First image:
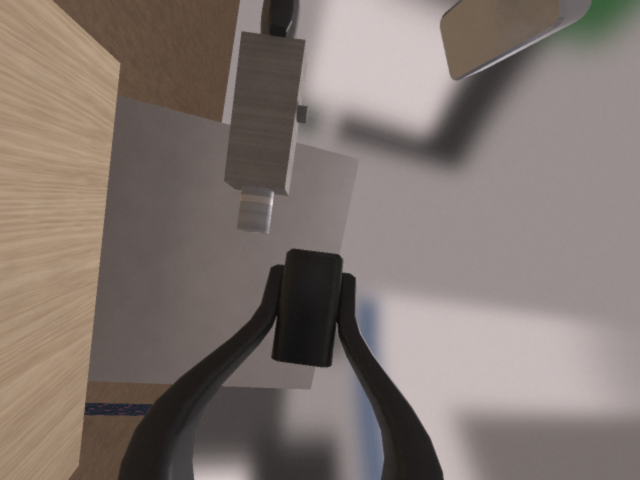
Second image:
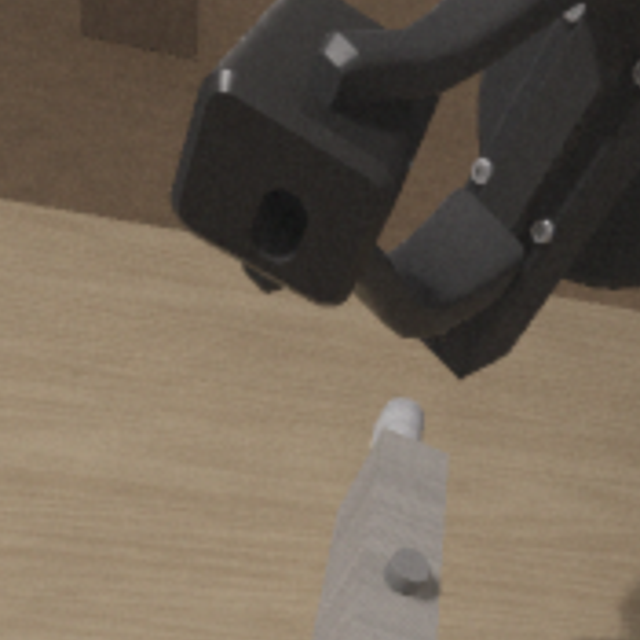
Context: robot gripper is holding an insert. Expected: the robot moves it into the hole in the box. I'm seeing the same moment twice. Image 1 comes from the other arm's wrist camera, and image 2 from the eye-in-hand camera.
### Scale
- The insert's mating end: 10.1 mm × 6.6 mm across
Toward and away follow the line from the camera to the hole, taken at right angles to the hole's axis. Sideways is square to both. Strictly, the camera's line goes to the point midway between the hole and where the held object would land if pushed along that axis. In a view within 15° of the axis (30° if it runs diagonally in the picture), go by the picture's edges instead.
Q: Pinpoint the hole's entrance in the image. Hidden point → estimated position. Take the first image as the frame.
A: (310, 253)
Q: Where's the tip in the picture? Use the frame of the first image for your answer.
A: (252, 231)
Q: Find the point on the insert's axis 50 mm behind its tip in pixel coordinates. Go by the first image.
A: (272, 78)
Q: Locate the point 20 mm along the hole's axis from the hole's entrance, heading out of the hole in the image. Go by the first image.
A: (316, 208)
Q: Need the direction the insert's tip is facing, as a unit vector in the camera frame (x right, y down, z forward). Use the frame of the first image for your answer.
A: [-0.12, 0.99, -0.04]
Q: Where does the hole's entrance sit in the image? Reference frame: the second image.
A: (278, 227)
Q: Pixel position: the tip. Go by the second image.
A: (399, 422)
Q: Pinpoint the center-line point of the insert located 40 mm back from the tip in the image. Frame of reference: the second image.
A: (371, 622)
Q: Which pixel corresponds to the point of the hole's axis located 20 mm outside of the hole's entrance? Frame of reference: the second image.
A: (234, 302)
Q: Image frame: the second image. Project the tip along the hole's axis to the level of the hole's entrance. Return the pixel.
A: (401, 415)
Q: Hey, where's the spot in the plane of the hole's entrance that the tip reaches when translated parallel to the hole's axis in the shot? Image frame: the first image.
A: (251, 237)
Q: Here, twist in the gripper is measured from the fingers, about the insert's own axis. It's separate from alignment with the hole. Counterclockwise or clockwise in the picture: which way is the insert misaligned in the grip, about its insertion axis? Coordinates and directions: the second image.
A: clockwise
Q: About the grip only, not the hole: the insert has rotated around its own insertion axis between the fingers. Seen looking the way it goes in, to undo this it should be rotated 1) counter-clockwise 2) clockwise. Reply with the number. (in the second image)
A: 1
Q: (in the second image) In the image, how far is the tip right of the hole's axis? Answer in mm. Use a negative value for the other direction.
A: 26.9
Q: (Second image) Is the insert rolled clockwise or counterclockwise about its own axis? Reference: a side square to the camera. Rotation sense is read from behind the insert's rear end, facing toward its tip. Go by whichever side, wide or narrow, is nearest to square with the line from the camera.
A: Clockwise
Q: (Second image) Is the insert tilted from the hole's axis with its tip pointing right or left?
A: Left
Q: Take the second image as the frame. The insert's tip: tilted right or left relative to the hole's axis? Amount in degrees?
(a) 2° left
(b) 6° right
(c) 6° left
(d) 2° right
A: c
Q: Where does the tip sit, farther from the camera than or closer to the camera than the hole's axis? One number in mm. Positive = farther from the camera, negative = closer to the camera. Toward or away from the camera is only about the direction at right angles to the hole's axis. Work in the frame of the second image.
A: 18.9
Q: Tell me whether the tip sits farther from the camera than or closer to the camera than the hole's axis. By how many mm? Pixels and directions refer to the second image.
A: Farther, 18.9 mm
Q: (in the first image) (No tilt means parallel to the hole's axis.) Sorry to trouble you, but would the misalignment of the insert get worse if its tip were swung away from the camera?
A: Yes
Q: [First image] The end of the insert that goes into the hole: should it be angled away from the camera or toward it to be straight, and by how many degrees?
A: Toward the camera, 6°
